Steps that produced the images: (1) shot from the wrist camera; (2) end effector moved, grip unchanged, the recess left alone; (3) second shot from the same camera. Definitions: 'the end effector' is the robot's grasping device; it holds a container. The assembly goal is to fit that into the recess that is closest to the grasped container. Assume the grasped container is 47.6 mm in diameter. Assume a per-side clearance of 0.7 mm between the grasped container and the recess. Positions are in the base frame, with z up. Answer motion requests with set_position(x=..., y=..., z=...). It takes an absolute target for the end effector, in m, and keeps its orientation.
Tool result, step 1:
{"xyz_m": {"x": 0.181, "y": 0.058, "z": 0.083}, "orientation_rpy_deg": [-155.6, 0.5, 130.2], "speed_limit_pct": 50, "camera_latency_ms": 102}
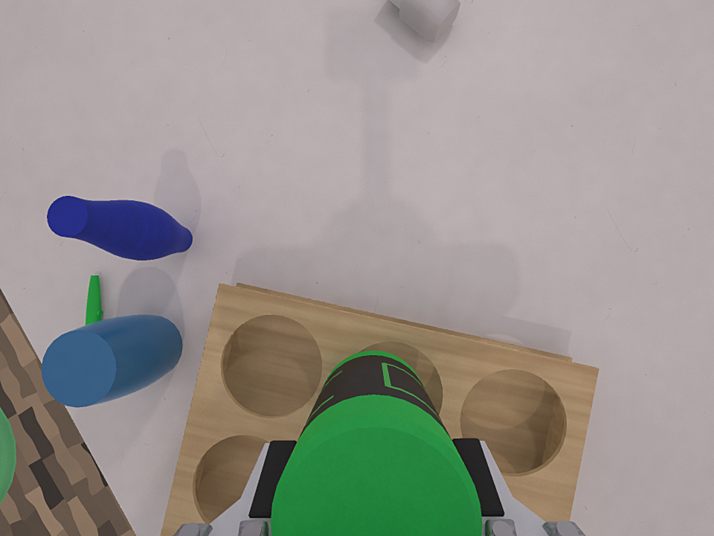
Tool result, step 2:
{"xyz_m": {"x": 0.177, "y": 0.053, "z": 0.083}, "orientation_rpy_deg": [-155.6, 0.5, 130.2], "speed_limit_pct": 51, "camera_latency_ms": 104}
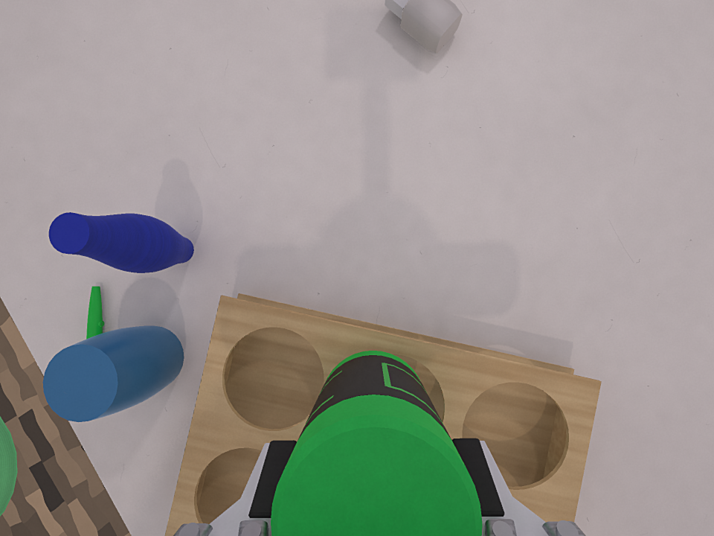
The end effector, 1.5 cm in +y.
set_position(x=0.177, y=0.068, z=0.083)
